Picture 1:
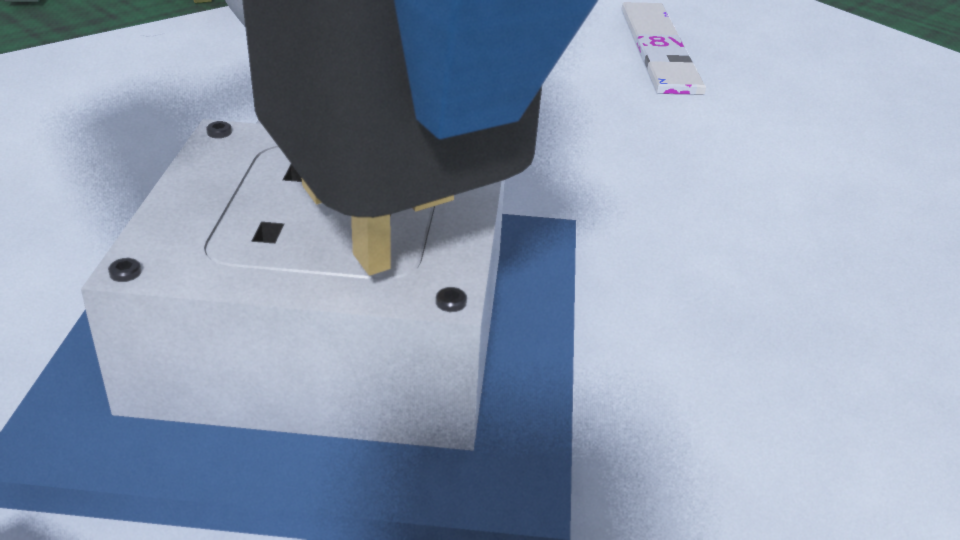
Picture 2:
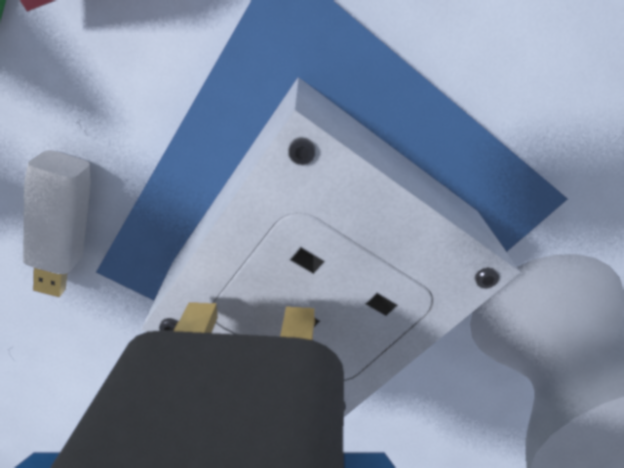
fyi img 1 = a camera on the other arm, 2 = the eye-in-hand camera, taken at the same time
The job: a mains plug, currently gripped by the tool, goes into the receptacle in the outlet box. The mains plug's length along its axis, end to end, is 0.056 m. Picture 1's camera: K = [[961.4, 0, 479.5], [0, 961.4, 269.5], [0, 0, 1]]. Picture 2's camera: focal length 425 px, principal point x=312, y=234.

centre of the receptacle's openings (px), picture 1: x=331, y=205
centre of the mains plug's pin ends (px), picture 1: x=392, y=213
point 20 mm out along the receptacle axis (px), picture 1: x=326, y=111
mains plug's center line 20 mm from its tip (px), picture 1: x=392, y=117
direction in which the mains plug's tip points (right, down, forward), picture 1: [-0.05, 0.76, 0.65]
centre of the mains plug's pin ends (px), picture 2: x=254, y=341
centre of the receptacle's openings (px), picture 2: x=321, y=308
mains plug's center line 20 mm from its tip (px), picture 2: x=235, y=414
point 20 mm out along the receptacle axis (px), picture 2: x=323, y=375
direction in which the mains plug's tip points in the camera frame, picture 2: [0.07, -0.49, 0.87]
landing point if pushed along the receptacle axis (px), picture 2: x=257, y=324
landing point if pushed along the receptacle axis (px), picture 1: x=393, y=239
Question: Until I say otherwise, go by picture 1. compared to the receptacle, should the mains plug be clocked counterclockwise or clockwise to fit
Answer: clockwise
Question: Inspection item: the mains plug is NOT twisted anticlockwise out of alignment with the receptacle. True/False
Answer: False
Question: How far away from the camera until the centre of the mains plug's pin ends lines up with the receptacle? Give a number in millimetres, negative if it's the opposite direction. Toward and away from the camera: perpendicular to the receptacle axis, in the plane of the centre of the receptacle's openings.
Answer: 12
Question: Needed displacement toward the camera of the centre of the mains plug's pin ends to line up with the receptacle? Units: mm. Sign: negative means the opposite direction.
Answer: -12
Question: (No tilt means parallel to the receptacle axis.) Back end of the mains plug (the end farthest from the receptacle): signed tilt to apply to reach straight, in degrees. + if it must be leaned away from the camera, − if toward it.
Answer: 5°
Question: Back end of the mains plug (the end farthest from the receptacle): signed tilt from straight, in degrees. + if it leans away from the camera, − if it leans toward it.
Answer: -5°
